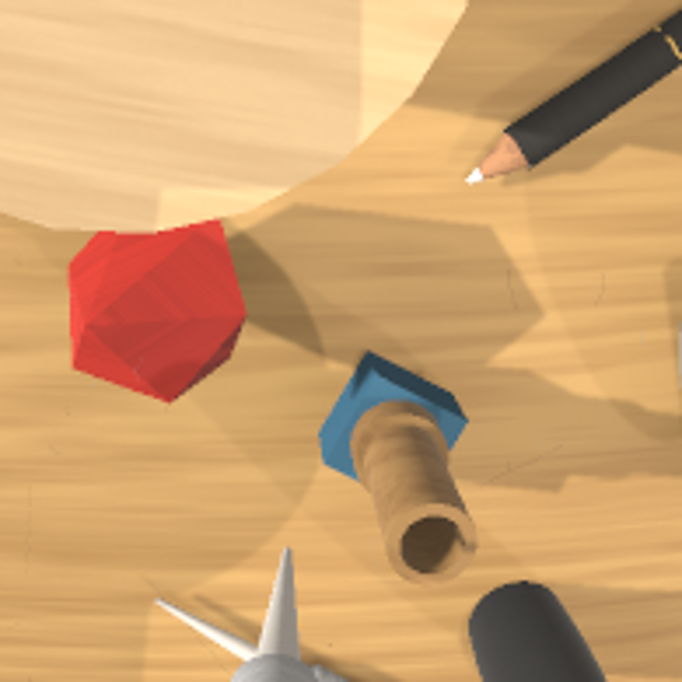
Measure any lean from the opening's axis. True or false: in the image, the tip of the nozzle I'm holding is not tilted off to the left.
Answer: True

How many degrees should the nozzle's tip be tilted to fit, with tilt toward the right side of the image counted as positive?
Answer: -3°

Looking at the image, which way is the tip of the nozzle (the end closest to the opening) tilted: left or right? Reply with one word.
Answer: right

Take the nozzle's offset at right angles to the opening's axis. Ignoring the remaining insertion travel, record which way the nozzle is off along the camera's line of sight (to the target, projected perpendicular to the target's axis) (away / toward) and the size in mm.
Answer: Toward, 9 mm

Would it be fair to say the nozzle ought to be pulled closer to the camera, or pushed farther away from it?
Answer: pushed

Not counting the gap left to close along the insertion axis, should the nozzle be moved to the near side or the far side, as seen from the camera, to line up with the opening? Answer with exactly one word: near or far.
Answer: far

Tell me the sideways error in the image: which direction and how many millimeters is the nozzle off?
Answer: Left, 23 mm

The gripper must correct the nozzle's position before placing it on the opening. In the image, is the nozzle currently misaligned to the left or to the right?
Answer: To the left
